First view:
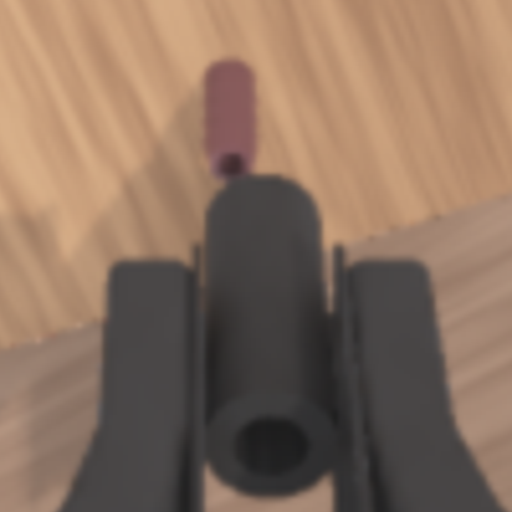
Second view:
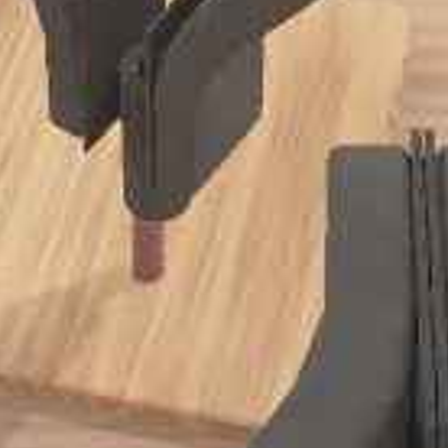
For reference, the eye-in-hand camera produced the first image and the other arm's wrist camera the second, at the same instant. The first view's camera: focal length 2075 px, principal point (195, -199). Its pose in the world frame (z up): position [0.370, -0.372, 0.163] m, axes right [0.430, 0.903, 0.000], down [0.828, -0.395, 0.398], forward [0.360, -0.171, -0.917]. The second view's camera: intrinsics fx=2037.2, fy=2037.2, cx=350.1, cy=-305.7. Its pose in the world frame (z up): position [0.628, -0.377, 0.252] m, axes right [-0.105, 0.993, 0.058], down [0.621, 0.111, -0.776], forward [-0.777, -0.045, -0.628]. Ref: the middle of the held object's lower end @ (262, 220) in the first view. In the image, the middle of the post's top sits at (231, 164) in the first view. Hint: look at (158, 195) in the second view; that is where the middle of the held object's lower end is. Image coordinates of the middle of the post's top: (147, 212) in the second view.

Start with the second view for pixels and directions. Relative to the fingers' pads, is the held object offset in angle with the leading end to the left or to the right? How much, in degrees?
Hard to tell from this view: probably between 6° left and 44° right. I'd look again from closer, or from another side.
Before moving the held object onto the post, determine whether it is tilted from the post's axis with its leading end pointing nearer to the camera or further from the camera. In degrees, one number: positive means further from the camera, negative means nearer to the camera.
0
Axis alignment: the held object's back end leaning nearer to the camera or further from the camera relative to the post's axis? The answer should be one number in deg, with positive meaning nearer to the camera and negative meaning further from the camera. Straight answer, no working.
0
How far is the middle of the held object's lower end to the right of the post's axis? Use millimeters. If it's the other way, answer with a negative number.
1.4
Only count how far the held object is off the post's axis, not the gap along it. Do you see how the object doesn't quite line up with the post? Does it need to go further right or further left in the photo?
It needs to go further left.
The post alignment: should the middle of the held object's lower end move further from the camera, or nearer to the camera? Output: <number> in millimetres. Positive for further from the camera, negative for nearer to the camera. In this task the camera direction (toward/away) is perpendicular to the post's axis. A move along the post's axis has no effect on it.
2.1
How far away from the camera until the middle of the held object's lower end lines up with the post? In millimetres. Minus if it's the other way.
2.1
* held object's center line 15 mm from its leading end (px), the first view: (267, 340)
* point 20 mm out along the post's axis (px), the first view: (236, 317)
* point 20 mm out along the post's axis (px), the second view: (147, 119)
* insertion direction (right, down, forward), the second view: [-0.06, 0.78, 0.63]
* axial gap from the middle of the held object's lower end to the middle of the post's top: 6.5 mm
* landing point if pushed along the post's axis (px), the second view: (158, 225)
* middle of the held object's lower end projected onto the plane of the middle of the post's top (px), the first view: (260, 174)
